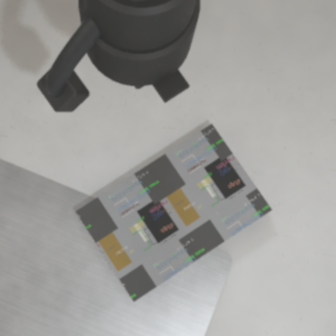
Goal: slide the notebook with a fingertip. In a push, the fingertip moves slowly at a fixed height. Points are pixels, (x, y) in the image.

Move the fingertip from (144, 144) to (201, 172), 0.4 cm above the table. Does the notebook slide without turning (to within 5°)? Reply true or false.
false

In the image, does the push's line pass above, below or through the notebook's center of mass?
Above it

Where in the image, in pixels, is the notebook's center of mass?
(173, 211)
